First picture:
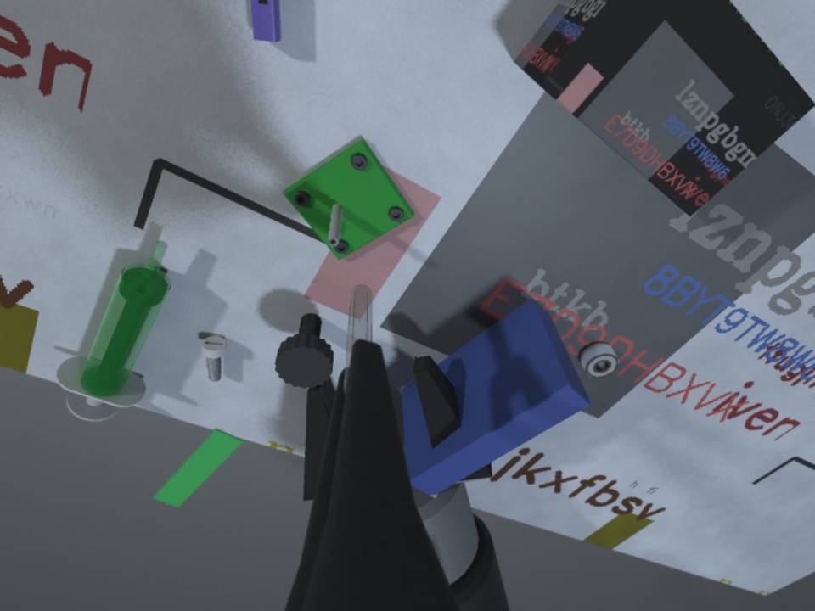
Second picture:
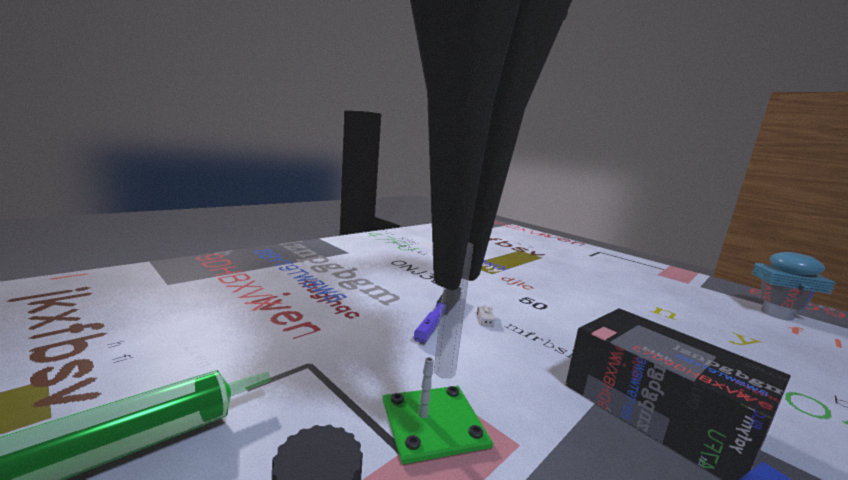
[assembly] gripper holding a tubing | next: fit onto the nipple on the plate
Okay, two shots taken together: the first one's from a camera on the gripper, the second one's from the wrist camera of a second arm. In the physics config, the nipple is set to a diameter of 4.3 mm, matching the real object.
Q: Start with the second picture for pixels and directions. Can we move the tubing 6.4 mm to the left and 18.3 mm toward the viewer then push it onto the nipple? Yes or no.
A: No. That move goes the wrong way. Move the tubing 6.4 mm to the left and 18.3 mm away from the viewer. Then guide it straight on.
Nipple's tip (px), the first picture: (333,242)
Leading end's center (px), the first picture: (361,293)
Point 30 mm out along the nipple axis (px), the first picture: (327,290)
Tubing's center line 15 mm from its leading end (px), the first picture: (360,319)
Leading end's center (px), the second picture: (444,372)
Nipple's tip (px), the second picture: (429,359)
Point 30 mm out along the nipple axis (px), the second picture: (437,292)
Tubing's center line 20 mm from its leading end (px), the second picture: (451,321)
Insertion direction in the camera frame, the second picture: [-0.10, 0.96, 0.26]
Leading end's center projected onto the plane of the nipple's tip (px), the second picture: (442,390)
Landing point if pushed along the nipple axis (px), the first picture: (361,281)
